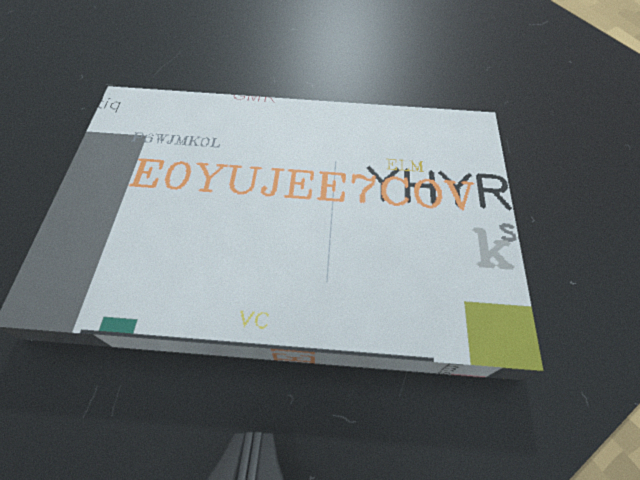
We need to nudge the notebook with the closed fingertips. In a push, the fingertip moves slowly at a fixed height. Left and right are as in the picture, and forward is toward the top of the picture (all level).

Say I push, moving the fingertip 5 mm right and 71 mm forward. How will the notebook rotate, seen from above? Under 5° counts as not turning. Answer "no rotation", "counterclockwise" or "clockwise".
no rotation

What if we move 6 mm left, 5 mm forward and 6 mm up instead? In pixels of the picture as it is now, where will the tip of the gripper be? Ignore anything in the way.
[228, 429]

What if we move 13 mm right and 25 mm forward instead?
[312, 350]
